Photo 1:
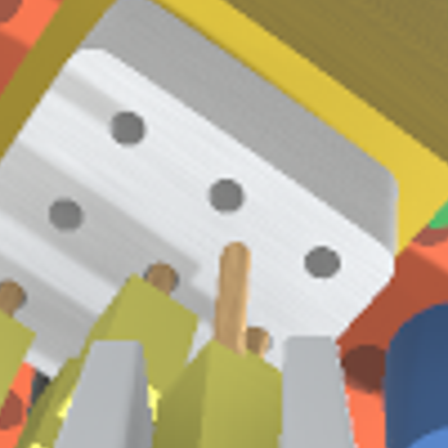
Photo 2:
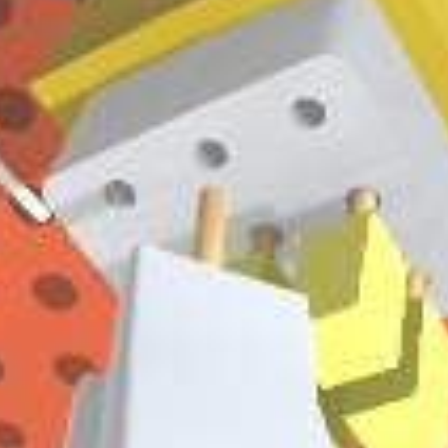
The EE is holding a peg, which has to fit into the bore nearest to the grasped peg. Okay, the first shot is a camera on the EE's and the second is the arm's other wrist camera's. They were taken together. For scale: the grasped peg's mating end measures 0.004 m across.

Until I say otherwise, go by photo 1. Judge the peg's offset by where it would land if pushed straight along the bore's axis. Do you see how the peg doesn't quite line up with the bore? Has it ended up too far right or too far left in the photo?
It's ended up too far right.
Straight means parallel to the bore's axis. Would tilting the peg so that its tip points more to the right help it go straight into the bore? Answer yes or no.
yes
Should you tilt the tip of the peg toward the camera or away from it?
away
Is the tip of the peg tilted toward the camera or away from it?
toward
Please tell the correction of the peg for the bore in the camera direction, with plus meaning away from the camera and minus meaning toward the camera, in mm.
-1 mm
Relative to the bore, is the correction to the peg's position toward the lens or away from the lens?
Toward the lens
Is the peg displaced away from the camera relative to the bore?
Yes
